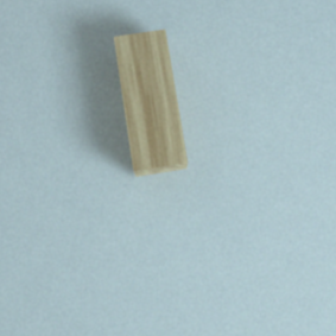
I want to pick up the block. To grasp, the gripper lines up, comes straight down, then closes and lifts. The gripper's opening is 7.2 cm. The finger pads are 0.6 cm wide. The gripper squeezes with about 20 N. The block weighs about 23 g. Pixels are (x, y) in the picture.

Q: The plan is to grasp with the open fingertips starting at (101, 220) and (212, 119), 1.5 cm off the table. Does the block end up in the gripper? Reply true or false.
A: false
